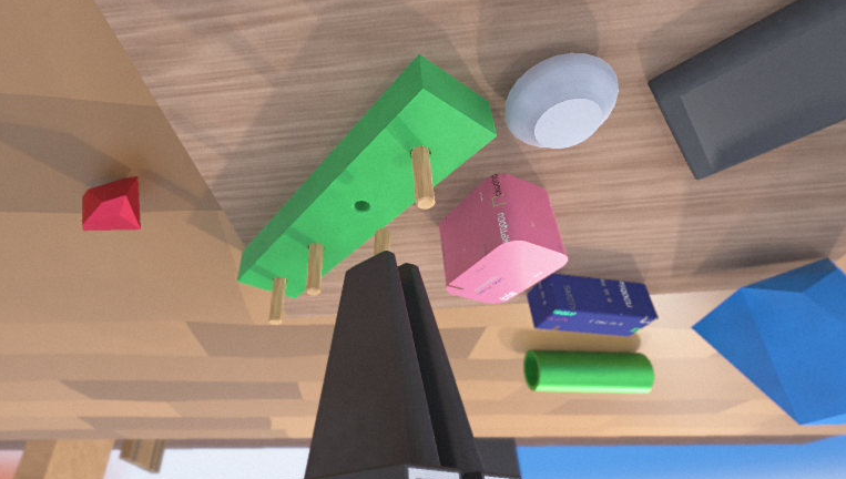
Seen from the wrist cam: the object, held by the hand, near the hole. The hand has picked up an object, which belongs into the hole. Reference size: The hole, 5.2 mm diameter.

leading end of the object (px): (383, 232)
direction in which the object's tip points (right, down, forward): [0.05, -0.75, 0.66]
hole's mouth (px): (361, 206)
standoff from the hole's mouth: 9.4 mm

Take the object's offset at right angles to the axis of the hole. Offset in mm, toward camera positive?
-1.3 mm
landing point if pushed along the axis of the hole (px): (382, 209)
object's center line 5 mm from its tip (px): (382, 244)
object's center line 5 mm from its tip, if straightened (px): (383, 245)
